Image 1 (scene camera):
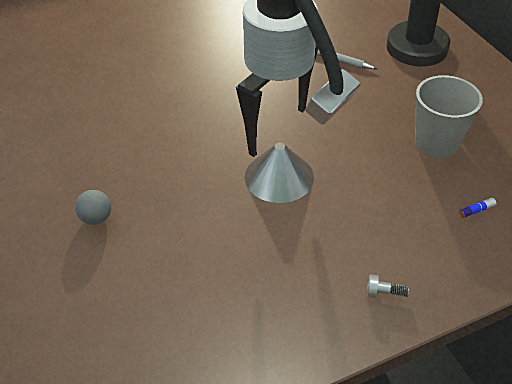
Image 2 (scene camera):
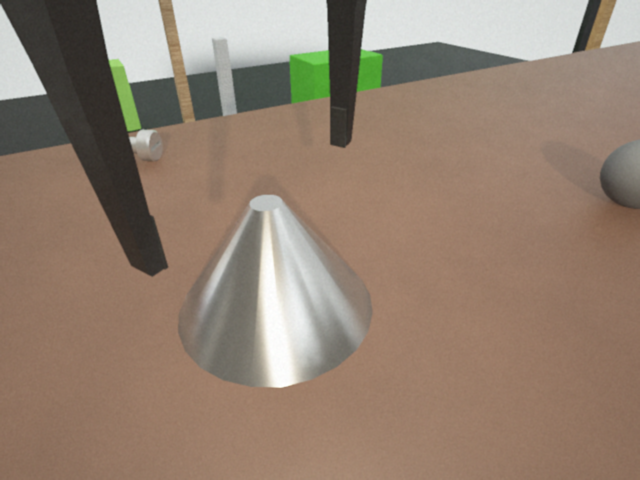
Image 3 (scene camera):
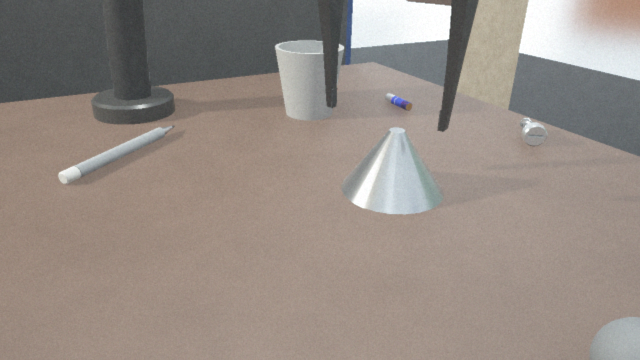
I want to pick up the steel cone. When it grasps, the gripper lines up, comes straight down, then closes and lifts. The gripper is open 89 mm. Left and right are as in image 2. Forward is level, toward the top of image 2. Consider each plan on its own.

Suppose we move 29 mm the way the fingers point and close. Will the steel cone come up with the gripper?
No.

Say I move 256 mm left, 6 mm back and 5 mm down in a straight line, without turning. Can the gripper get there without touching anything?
No.

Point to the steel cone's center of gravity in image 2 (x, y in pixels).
[273, 278]

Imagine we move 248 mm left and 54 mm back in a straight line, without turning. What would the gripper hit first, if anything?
The cup
